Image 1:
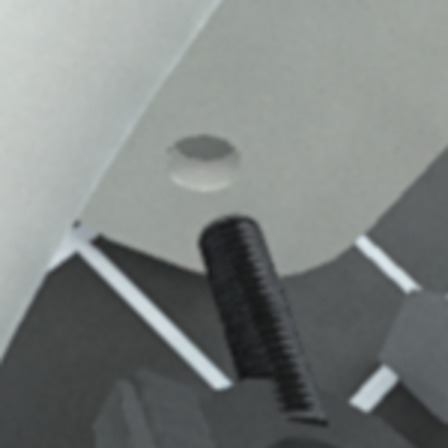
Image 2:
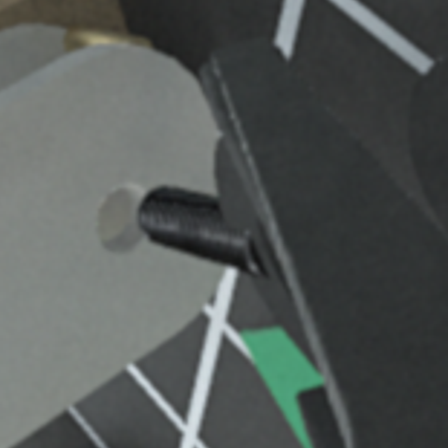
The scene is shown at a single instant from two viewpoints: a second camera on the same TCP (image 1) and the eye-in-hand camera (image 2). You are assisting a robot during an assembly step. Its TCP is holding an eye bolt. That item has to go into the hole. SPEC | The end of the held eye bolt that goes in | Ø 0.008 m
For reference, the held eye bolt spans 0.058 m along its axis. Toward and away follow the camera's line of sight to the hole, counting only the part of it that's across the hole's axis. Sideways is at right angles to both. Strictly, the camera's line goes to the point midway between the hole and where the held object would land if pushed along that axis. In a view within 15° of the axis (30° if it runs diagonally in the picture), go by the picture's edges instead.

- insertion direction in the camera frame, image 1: [0.15, -0.72, 0.68]
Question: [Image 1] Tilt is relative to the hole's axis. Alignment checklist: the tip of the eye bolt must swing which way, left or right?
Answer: right
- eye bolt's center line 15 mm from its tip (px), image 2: (216, 229)
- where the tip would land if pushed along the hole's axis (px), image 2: (116, 196)
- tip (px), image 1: (228, 235)
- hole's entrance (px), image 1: (203, 163)
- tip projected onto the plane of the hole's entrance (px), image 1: (231, 173)
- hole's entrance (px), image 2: (125, 218)
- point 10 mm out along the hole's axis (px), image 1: (200, 221)
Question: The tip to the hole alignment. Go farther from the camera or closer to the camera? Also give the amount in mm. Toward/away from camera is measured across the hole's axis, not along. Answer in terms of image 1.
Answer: 1.5 mm closer
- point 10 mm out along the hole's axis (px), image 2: (169, 237)
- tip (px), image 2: (163, 214)
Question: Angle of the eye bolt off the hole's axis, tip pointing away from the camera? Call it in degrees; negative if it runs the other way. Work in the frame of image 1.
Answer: +1
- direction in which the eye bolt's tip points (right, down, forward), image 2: [-0.28, 0.05, 0.96]
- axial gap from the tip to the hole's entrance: 10.6 mm
